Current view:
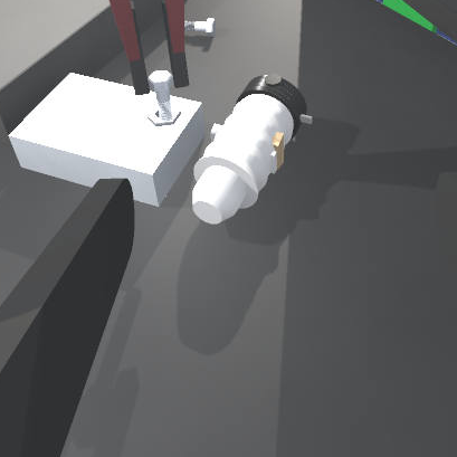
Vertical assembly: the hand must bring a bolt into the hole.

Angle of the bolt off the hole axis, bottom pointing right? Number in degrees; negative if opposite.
0
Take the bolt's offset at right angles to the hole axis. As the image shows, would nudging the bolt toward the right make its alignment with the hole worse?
Yes
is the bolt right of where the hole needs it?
yes
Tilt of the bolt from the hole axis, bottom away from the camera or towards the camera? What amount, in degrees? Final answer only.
Towards, 3°
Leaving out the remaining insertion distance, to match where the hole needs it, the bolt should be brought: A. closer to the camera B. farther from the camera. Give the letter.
B
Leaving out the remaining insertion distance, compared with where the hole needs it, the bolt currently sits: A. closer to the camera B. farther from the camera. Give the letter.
A
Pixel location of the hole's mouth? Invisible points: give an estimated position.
[163, 113]
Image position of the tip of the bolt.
[166, 117]
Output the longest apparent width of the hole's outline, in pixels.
17 px
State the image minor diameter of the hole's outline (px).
11 px
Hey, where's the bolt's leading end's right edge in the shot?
[173, 116]
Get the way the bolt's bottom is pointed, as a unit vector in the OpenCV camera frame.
[0.03, 0.79, 0.61]
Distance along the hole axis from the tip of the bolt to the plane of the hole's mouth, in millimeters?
10 mm
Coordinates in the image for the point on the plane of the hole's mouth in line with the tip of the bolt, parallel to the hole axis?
[169, 133]
